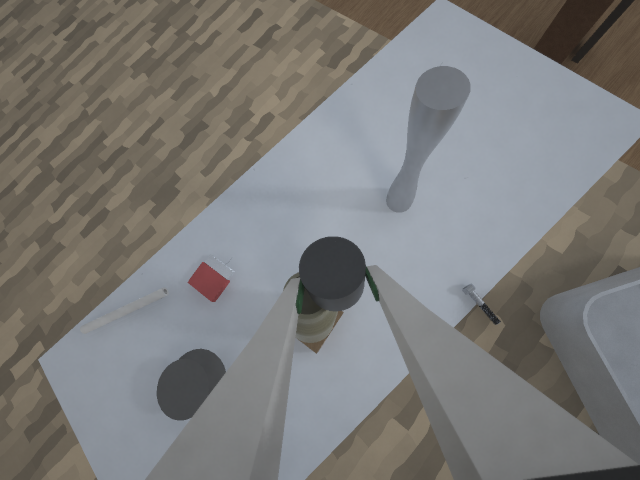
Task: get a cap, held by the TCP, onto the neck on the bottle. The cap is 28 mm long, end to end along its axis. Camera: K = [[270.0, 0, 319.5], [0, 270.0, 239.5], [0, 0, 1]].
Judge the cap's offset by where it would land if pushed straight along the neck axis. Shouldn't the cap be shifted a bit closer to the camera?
Yes
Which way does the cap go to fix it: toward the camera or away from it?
Toward the camera, 6.5 mm.
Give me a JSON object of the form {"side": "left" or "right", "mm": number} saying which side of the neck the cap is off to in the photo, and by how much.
{"side": "right", "mm": 16.5}
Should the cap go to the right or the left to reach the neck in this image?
The left
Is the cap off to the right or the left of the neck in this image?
The right
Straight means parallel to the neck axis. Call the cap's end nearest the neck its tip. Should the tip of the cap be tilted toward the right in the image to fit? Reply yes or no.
no
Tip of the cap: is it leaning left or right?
Right.
